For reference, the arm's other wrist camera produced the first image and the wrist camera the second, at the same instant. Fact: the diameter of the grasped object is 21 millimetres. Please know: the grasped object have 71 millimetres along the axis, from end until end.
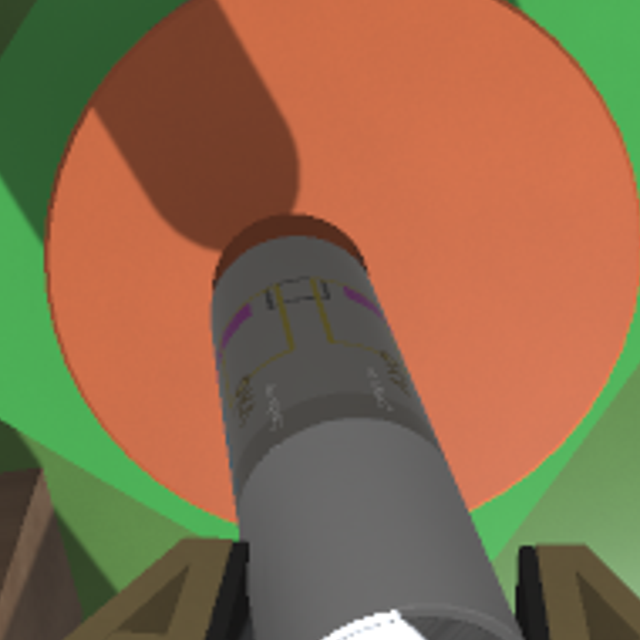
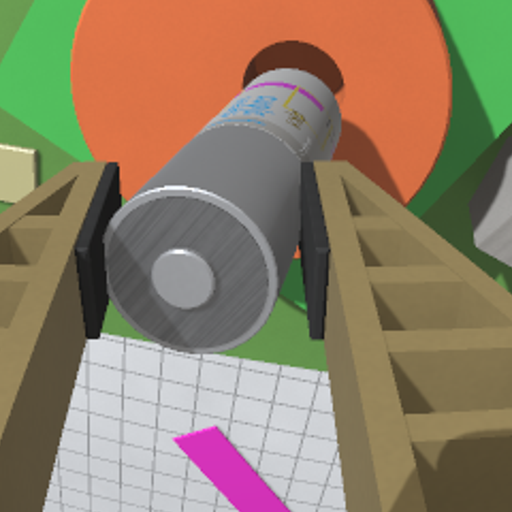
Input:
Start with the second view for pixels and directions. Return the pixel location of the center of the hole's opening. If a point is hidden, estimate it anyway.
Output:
(293, 89)

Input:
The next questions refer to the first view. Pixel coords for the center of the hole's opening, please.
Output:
(291, 290)

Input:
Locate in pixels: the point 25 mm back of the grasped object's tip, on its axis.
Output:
(320, 414)

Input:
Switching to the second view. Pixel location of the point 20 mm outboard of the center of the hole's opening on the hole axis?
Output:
(282, 129)

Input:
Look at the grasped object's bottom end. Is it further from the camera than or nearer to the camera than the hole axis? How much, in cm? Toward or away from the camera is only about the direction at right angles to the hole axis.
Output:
further, 0.10 cm

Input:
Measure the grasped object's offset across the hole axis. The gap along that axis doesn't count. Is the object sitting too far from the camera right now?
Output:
Yes

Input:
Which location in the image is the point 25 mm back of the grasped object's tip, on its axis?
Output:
(263, 158)

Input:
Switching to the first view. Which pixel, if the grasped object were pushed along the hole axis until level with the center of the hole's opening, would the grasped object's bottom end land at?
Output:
(287, 283)

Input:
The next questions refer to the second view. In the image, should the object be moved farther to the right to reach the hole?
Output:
No

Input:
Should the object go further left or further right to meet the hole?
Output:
left

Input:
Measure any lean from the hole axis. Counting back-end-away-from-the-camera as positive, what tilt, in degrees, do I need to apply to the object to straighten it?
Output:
9 degrees

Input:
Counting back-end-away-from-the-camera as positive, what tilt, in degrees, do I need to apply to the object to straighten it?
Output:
9 degrees

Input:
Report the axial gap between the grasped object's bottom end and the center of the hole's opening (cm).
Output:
1.37 cm

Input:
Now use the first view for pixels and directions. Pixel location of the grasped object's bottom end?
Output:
(293, 311)

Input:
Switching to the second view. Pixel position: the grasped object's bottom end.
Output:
(288, 120)

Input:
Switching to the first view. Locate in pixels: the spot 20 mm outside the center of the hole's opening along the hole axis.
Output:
(300, 335)

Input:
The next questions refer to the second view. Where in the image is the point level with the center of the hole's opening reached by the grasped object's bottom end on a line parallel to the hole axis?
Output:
(295, 94)

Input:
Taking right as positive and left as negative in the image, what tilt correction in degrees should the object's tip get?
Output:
-6°

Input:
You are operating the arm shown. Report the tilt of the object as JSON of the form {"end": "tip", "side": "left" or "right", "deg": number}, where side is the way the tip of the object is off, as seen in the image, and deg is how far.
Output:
{"end": "tip", "side": "right", "deg": 6}

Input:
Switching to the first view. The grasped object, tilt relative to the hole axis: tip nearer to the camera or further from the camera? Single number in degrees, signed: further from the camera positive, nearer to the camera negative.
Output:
-10
